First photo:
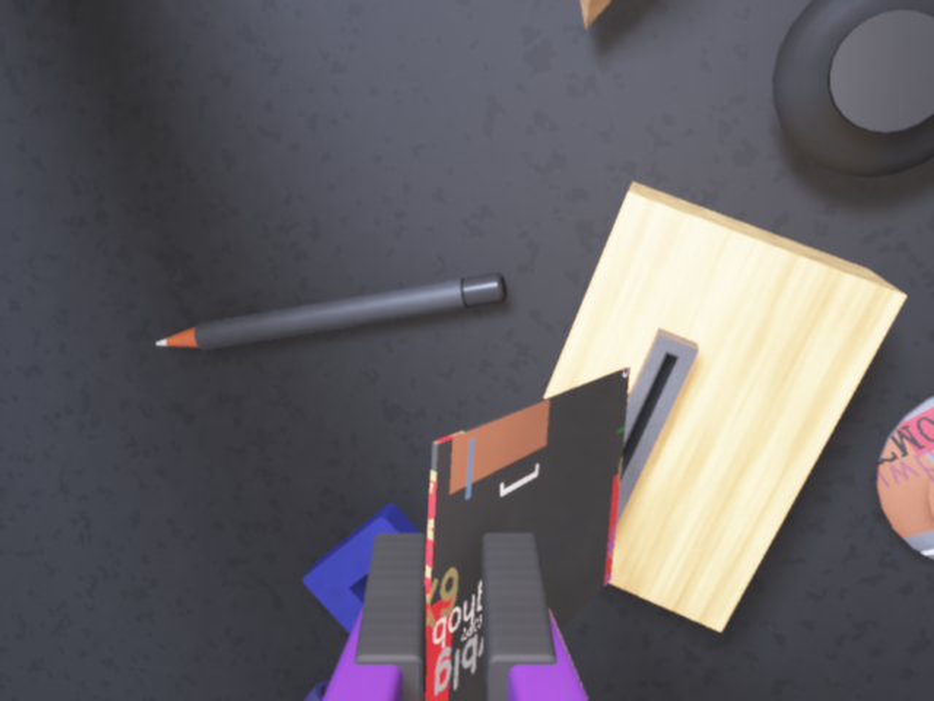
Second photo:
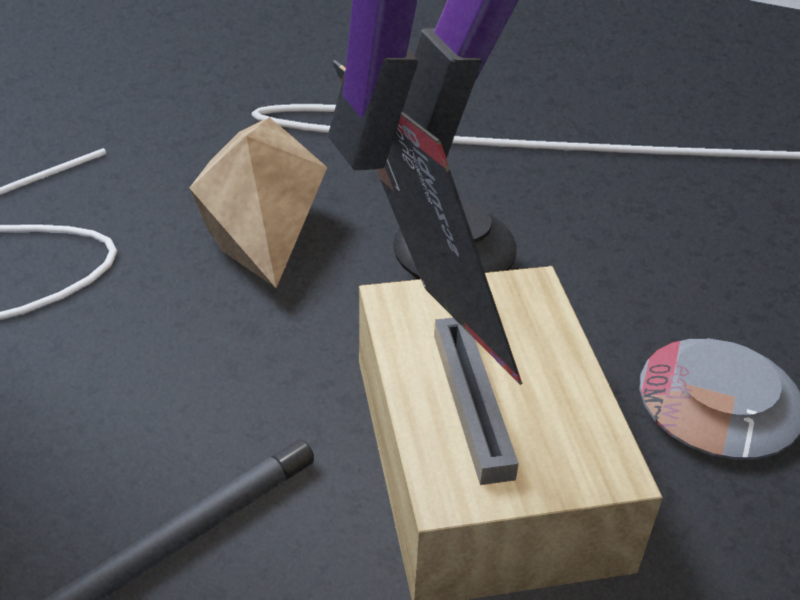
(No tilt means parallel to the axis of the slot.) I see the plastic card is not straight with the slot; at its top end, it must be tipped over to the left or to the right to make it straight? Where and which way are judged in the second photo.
It must be tipped to the right.
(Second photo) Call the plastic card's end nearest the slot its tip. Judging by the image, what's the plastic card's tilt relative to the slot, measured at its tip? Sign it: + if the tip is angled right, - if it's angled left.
18°
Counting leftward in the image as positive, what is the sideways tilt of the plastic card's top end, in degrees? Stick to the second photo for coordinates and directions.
18°
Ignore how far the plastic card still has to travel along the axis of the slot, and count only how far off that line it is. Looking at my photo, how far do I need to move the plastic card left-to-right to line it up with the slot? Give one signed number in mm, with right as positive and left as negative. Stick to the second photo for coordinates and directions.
+2.7 mm
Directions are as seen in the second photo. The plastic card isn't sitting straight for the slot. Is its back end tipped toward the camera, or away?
Toward
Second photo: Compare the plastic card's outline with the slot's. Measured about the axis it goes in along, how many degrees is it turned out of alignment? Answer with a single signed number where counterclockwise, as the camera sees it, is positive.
+19 degrees
